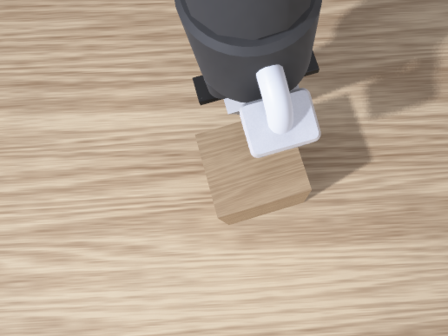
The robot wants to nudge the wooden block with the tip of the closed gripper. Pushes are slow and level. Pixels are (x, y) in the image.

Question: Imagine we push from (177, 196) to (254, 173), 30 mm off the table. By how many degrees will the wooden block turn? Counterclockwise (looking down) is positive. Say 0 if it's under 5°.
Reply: 0
